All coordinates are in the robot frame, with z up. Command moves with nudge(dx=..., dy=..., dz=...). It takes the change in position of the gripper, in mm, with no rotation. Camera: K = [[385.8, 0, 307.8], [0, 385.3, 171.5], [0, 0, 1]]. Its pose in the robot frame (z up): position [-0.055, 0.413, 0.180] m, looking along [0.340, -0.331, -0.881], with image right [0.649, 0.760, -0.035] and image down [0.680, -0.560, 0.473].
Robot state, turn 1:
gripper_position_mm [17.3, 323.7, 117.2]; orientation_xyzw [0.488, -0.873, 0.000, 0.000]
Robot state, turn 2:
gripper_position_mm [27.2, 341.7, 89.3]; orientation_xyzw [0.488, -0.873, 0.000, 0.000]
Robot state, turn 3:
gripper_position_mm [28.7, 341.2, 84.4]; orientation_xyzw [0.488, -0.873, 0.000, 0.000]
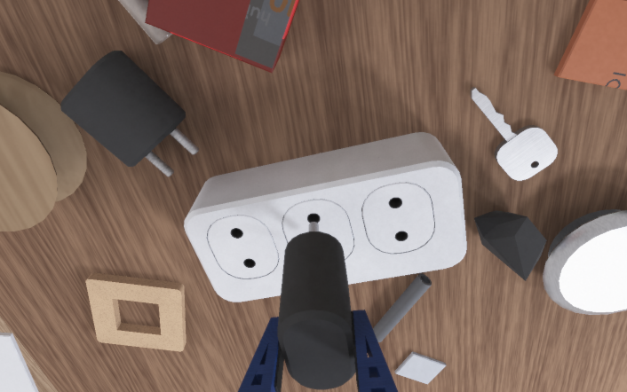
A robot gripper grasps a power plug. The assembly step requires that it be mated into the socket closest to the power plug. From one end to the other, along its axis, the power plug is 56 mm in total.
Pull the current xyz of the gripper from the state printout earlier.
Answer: [28.7, 341.2, 84.4]

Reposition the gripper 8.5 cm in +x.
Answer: nudge(dx=85.0, dy=0.0, dz=0.0)
